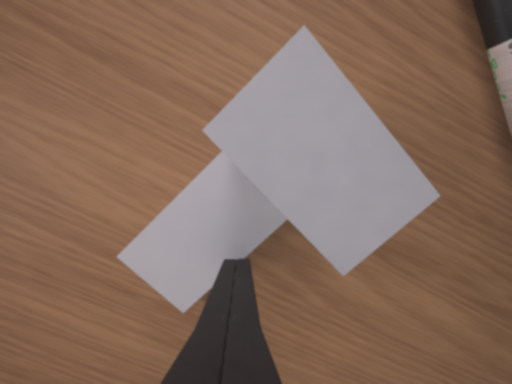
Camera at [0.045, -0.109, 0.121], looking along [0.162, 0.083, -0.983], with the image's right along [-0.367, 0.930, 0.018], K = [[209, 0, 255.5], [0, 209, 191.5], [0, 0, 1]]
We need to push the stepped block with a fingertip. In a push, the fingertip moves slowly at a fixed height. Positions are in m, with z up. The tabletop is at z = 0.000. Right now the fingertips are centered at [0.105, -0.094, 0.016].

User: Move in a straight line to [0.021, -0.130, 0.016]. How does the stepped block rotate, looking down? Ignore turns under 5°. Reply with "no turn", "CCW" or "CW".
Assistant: CW

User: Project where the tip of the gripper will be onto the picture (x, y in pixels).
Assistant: [229, 88]

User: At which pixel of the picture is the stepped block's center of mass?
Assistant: [260, 187]

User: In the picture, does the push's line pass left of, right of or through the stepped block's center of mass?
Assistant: Left of it

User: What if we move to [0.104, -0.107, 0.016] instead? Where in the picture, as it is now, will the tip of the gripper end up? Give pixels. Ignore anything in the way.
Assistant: [215, 258]

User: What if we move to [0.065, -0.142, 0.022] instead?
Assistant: [170, 168]

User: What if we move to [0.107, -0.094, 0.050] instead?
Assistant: [230, 317]
